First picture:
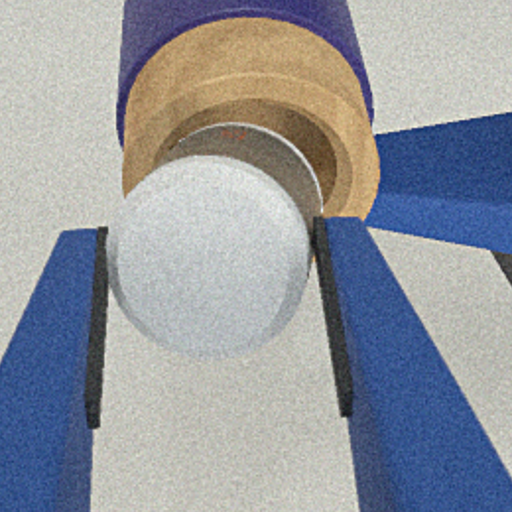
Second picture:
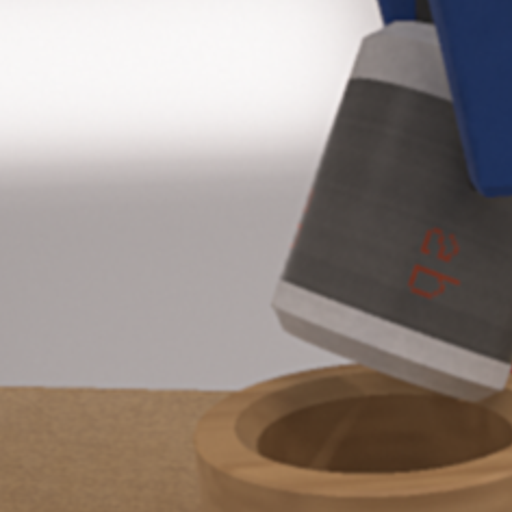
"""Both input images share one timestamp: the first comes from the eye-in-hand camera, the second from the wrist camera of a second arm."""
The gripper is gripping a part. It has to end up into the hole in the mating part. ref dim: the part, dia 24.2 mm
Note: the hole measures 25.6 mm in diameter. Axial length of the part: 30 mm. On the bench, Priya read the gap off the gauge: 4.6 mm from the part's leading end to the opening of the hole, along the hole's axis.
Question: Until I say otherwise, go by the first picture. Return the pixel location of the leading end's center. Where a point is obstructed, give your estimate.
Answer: (237, 203)

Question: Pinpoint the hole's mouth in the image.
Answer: (251, 183)

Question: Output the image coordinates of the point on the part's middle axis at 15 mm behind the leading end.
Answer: (221, 232)

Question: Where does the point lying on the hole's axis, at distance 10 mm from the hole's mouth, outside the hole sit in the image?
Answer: (255, 227)

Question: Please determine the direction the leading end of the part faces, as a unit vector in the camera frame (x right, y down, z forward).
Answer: [0.17, -0.17, 0.97]

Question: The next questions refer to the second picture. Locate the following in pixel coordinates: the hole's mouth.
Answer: (384, 416)

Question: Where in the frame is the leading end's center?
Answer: (380, 365)

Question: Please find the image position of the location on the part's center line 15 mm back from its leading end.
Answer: (434, 218)

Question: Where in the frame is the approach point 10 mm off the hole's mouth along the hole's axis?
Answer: (380, 317)

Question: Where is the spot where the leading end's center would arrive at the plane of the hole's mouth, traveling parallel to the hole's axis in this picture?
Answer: (382, 409)

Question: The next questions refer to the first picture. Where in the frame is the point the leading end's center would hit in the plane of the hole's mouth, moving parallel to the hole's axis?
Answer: (236, 183)

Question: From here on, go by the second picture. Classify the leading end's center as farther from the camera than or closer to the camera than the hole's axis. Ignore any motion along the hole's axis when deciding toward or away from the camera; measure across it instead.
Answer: Farther

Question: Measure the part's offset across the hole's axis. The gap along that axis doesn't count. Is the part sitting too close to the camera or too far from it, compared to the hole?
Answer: Too far

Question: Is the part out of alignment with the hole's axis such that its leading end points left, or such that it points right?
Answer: Left

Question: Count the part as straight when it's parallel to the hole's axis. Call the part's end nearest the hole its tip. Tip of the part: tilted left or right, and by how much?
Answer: Left by 23°

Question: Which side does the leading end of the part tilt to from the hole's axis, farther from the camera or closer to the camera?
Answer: Closer

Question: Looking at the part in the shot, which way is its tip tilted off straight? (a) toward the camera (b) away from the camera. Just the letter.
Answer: a

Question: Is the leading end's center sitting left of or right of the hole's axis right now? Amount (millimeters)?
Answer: 0.2 mm left
